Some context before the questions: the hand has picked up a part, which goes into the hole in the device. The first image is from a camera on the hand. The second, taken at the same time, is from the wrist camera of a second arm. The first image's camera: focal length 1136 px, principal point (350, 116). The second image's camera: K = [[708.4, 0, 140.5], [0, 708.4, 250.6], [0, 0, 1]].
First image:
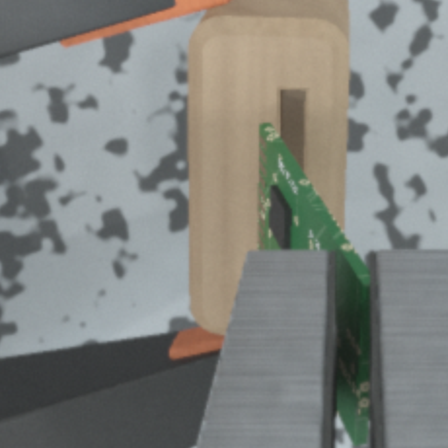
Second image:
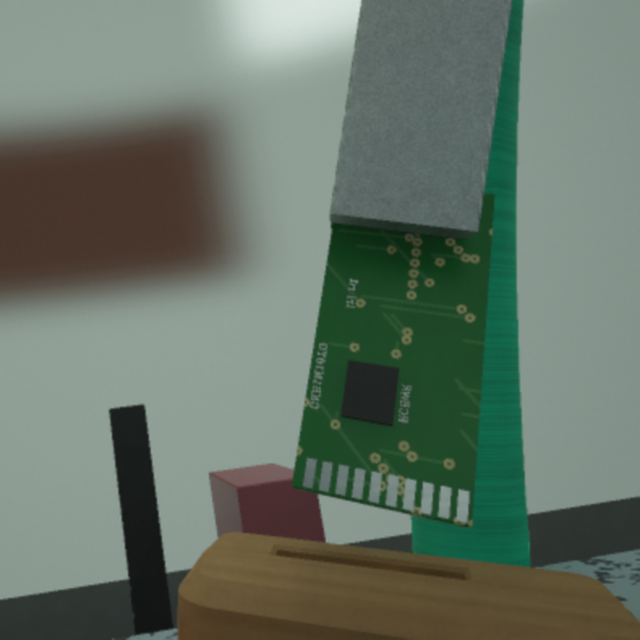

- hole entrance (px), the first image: (291, 165)
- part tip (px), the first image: (263, 190)
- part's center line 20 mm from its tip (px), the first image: (302, 257)
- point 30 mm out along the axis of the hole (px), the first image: (280, 240)
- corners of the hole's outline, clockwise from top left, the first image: (280, 90), (305, 91), (302, 237), (278, 237)
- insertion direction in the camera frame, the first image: [0.00, -0.27, 0.96]
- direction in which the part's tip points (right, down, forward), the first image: [-0.32, -0.38, 0.87]
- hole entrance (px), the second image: (367, 561)
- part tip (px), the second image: (377, 507)
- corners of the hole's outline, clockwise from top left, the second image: (277, 545), (464, 569), (467, 579), (273, 554)
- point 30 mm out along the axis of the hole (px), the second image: (367, 326)
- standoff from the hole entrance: 7.8 mm
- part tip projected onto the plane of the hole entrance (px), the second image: (377, 572)
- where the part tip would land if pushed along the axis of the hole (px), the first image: (267, 172)
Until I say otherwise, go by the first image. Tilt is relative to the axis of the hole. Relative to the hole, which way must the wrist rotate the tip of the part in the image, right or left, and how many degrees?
Right, 19 degrees
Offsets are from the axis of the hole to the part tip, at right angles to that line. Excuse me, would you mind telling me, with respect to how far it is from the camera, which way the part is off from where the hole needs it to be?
Too far from the camera
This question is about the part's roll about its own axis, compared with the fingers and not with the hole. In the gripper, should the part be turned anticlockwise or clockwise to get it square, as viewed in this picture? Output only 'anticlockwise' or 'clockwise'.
anticlockwise
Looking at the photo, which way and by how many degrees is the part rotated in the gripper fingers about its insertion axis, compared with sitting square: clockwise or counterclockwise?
clockwise, 3°
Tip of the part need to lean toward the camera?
No
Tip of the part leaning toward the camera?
Yes
